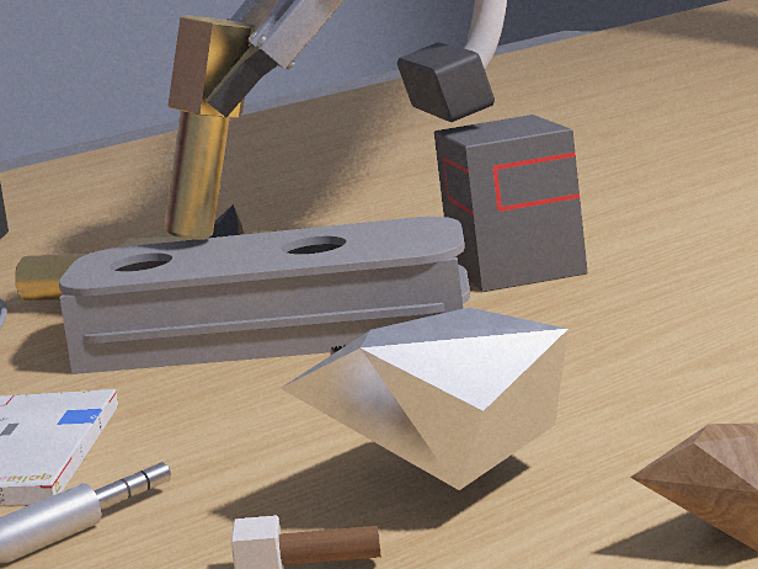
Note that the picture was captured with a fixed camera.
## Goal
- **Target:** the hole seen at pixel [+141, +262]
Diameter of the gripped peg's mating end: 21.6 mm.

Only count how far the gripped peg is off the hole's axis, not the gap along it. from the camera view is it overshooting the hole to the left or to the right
to the right
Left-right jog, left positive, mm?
21.8 mm
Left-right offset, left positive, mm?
-21.8 mm
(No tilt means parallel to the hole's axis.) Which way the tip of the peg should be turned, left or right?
It should be turned to the right.
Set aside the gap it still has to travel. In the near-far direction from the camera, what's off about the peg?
It's too far from the camera.
